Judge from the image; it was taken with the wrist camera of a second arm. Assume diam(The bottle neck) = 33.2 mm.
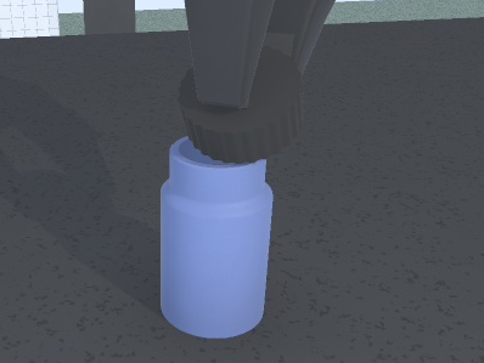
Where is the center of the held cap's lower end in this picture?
(243, 118)

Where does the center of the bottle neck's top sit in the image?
(217, 149)

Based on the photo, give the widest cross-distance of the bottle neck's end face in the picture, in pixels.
93

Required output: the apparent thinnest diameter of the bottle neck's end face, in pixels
35

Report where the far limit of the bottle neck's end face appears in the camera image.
(219, 132)

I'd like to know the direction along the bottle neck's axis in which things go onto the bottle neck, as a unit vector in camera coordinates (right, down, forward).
[0.03, 0.90, 0.44]

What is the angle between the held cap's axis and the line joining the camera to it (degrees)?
43

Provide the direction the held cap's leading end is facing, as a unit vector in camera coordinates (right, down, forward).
[0.26, 0.59, 0.76]

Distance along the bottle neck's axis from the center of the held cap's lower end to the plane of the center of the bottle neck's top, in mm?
10.5 mm

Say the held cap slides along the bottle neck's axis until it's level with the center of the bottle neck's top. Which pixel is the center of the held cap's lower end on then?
(242, 146)

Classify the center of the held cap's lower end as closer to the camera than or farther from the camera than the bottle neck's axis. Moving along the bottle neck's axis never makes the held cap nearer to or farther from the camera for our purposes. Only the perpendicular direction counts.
farther

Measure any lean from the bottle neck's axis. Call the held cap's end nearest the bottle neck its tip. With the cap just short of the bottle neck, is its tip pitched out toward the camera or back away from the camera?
Back away from the camera

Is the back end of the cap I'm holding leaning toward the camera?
Yes.

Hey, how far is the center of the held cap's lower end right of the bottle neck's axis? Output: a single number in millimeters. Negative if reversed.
8.3

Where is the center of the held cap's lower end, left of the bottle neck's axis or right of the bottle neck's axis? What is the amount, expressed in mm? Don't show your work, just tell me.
8.3 mm right

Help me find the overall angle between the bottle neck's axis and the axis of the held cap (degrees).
29
